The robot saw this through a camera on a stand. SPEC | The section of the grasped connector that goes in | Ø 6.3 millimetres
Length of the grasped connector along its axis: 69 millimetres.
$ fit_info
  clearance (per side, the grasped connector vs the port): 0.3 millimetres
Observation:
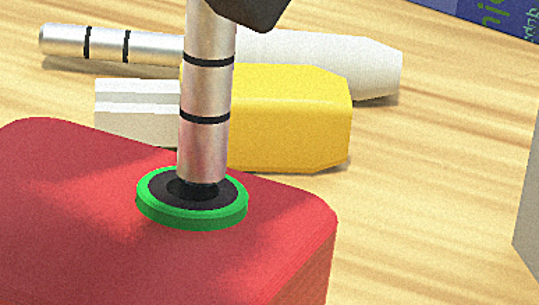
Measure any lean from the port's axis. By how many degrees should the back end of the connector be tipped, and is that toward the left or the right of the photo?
2°, toward the right.
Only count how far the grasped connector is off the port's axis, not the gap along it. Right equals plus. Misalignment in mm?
0.8 mm
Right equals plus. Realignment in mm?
-0.8 mm
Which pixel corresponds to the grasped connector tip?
(200, 179)
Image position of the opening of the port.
(192, 189)
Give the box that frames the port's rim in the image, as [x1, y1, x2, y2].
[166, 177, 219, 201]
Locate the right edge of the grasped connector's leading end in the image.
(217, 180)
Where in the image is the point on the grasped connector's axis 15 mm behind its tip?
(207, 69)
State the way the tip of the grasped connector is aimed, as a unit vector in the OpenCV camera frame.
[-0.04, 0.89, 0.46]
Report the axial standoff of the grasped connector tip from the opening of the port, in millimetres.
1.5
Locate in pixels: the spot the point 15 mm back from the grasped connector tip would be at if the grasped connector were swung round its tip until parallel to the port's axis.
(211, 71)
